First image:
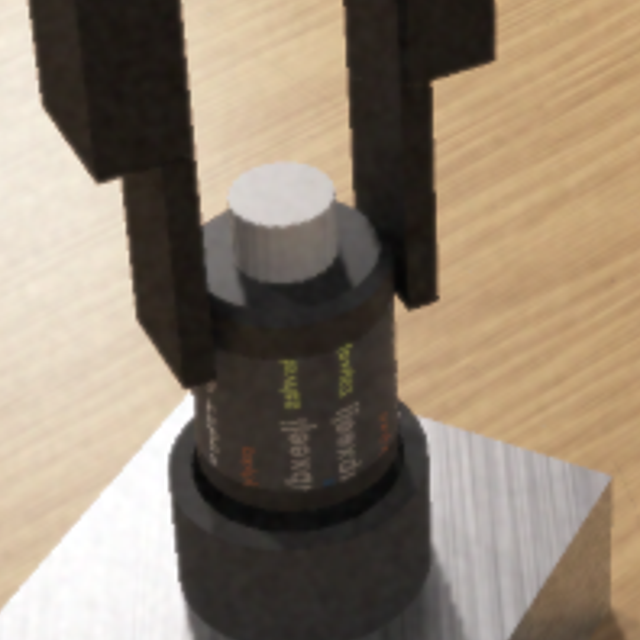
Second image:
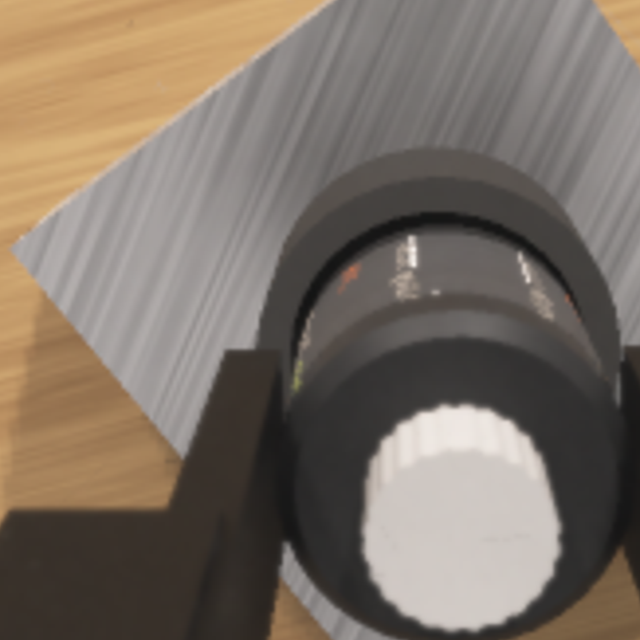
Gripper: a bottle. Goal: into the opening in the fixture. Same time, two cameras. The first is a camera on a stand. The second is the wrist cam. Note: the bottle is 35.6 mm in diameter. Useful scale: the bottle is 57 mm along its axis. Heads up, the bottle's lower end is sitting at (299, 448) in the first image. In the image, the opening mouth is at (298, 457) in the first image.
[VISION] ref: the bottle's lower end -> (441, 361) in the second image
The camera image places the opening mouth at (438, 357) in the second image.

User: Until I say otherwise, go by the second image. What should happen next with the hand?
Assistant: It's lined up and straight, so guide it straight in.
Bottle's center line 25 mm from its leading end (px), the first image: (291, 341)
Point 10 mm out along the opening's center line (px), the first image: (295, 415)
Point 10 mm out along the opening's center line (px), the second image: (441, 381)
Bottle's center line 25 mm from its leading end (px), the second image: (449, 425)
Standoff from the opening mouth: 1.9 mm
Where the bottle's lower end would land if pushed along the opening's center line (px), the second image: (441, 357)
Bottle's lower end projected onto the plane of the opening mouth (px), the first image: (299, 456)
